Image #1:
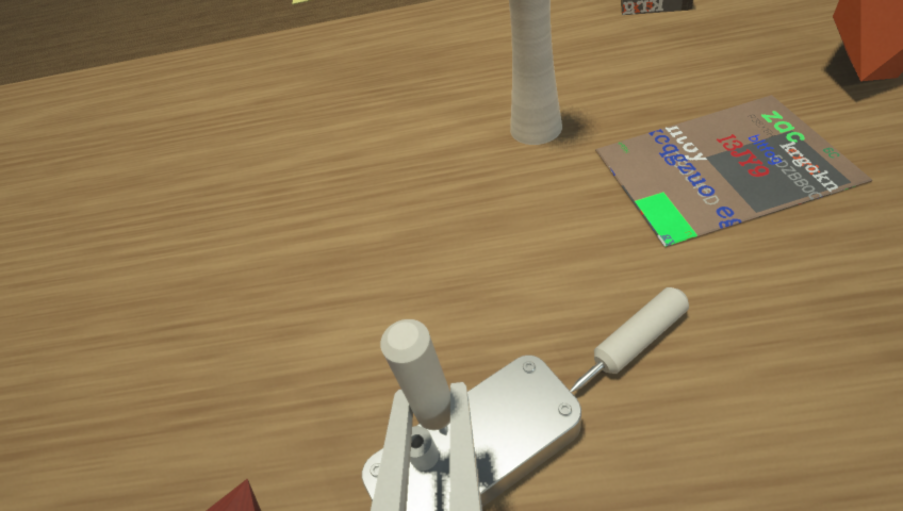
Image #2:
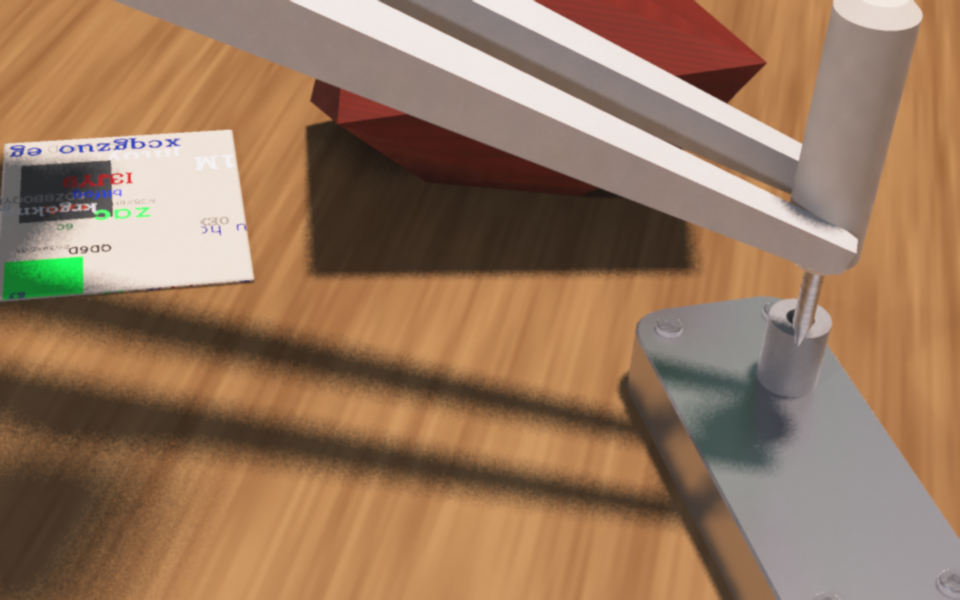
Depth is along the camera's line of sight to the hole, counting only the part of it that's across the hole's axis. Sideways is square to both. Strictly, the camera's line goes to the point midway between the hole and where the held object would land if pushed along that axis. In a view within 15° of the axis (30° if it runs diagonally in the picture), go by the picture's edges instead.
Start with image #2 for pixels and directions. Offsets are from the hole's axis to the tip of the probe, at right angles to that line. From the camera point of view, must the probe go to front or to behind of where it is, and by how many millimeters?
To behind, 9.1 mm
